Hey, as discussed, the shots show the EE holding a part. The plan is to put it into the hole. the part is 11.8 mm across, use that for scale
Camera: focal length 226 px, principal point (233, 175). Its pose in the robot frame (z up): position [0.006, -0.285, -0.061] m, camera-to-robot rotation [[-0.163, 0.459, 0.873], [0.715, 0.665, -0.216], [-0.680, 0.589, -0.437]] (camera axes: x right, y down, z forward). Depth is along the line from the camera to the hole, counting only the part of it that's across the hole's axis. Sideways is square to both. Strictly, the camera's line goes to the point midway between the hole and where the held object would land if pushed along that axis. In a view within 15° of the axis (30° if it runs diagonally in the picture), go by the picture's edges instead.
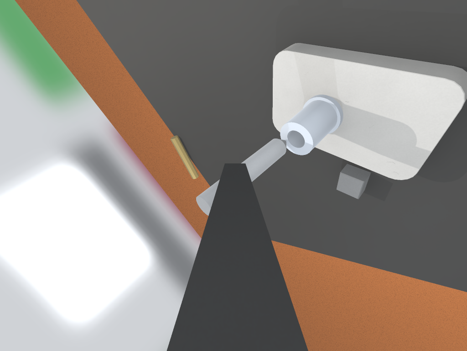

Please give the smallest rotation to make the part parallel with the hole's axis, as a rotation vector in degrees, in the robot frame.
[-1, 5, 0]

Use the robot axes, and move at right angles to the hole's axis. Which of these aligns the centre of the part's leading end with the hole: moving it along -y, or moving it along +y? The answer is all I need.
+y

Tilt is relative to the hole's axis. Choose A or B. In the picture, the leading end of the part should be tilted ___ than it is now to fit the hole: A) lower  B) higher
B

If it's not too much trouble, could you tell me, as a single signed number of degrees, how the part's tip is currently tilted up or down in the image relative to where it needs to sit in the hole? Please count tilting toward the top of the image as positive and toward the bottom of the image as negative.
-2°

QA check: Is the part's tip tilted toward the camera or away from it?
The tip is tilted 5° away from the camera.

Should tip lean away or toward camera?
toward

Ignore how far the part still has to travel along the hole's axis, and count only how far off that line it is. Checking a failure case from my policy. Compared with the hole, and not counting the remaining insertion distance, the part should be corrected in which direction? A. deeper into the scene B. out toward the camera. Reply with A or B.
B

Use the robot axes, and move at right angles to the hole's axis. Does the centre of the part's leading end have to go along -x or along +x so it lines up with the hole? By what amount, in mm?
-x, 8 mm
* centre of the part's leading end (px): (284, 141)
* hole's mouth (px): (295, 139)
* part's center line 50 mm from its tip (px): (231, 184)

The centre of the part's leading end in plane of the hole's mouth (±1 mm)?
yes
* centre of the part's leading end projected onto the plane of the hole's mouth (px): (284, 141)
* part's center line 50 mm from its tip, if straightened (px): (231, 190)
